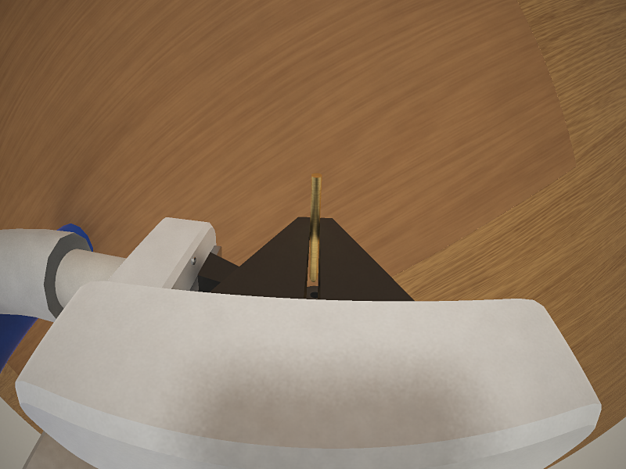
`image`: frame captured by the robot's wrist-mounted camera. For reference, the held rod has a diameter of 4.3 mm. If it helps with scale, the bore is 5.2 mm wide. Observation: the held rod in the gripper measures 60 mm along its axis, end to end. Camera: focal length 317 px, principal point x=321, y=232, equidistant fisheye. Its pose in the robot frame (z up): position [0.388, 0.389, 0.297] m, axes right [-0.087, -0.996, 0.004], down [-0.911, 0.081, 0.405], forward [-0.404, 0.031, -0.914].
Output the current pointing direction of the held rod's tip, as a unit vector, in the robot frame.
[-0.97, 0.12, -0.22]
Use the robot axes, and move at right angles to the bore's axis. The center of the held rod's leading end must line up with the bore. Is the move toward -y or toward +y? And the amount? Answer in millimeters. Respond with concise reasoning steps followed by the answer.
Move to the right ≈ 1.1 mm, along [-0.13, -0.99, 0.00]
Move away from the viewer ≈ 0.4 mm, along [0.06, -0.01, -1.00]
y: 1.1 × -0.99 + 0.4 × -0.01 = -1.1 mm
Answer: 1.1 mm -y
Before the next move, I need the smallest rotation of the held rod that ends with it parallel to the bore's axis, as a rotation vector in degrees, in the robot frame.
[1, 9, 0]
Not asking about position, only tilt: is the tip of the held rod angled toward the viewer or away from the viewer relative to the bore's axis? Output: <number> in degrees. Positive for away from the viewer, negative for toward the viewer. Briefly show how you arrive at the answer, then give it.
If it were straight, the held rod would be seen about 54° from end-on
It's seen about 44° from end-on
Its tail end leans 54 - 44 = 10° toward the viewer, so its tip points away from the viewer
Answer: 10
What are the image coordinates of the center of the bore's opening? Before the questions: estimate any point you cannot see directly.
x=315, y=294
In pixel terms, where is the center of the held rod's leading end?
x=313, y=280
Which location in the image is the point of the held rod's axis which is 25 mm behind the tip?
x=314, y=242
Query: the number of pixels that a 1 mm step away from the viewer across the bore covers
1.2
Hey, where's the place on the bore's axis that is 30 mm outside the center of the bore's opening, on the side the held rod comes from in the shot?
x=316, y=246
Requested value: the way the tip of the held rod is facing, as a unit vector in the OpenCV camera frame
[-0.04, 0.80, 0.60]
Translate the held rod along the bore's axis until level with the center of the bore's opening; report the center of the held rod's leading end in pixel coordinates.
x=312, y=295
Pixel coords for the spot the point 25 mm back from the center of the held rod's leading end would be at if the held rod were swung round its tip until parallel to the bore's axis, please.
x=314, y=237
